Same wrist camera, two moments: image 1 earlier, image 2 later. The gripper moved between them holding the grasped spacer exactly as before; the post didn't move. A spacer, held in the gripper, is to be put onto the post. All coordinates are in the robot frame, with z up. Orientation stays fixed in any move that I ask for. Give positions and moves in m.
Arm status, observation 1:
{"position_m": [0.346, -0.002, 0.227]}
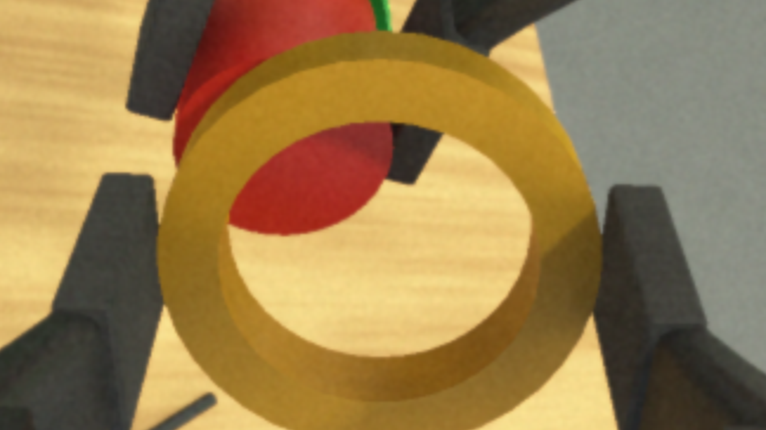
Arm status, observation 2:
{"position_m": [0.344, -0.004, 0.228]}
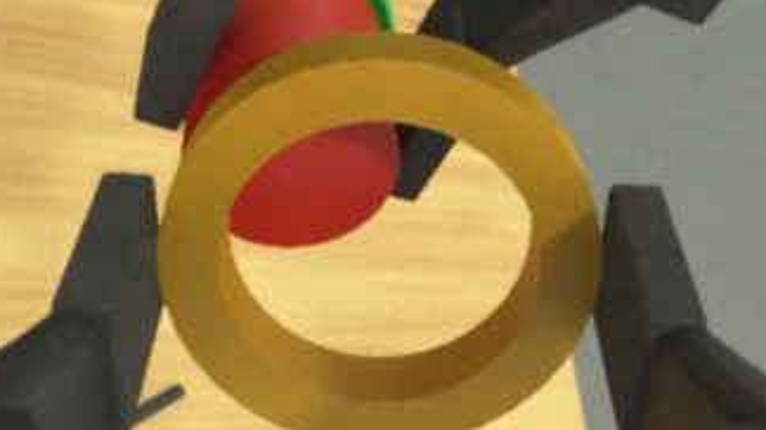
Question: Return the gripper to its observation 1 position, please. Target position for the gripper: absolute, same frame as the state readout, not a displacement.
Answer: [0.346, -0.002, 0.227]
